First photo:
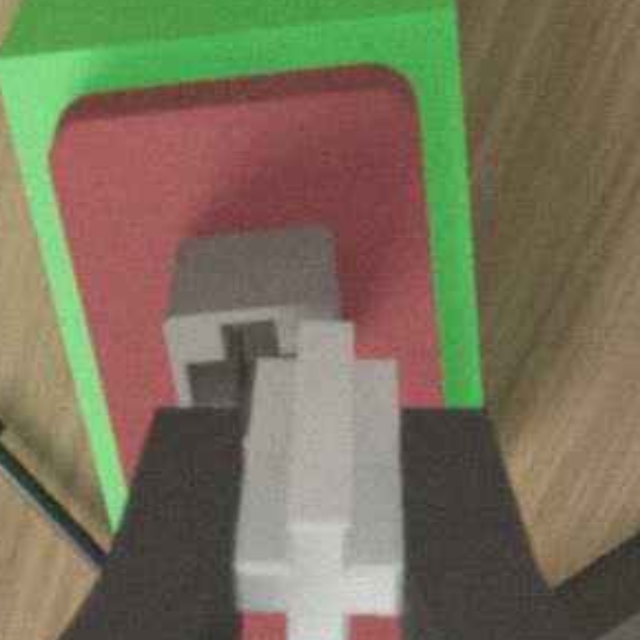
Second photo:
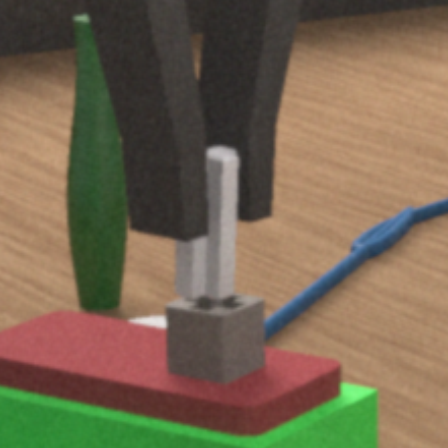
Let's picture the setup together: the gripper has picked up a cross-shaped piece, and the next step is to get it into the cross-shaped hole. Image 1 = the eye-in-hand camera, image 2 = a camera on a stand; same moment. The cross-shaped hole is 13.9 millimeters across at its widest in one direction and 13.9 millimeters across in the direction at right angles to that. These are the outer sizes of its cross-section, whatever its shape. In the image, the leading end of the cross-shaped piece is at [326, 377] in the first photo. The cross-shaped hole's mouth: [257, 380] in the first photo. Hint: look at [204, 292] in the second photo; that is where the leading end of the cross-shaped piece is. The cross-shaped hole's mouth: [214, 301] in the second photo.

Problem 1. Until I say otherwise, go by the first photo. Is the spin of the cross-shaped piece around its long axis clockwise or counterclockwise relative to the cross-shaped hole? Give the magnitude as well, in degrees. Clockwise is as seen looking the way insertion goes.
7° clockwise
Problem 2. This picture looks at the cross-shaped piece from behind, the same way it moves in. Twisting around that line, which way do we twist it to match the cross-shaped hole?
Counterclockwise.
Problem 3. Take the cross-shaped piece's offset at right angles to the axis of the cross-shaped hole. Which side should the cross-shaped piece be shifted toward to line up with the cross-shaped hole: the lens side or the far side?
the far side
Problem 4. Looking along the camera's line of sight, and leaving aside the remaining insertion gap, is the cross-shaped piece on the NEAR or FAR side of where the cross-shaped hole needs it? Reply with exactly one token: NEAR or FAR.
NEAR
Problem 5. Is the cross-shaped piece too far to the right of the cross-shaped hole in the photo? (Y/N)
Y
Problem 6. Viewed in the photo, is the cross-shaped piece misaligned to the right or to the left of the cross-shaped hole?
Right
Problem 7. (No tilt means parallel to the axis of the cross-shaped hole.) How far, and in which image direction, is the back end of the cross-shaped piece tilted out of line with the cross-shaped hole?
2° to the left
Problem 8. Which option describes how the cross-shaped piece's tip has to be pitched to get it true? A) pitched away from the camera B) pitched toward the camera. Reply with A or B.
B
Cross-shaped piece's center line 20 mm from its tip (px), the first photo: [322, 501]
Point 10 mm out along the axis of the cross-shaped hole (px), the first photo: [254, 439]
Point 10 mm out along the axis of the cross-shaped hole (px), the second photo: [214, 259]
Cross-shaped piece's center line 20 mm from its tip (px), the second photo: [206, 205]
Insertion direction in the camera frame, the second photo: [0.02, 0.99, 0.14]
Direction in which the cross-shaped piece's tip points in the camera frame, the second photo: [-0.03, 0.99, 0.15]
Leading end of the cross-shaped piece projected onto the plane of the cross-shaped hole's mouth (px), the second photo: [204, 311]
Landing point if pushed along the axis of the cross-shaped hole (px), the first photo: [326, 353]
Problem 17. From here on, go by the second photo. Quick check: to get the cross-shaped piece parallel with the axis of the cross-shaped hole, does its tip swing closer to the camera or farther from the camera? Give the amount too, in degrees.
1° closer
